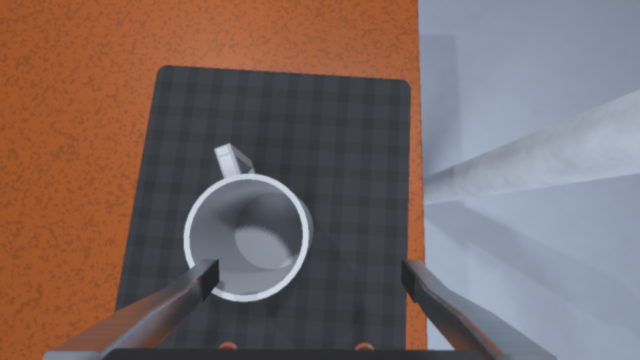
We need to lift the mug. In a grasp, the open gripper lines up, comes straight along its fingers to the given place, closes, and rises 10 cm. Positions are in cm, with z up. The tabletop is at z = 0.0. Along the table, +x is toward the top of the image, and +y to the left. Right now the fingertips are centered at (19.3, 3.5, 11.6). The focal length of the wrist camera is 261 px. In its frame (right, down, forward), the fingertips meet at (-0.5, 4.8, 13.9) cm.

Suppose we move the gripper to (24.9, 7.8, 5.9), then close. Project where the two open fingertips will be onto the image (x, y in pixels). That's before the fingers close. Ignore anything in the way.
(197, 181) and (321, 181)

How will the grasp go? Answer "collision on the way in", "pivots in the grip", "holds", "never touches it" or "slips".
holds
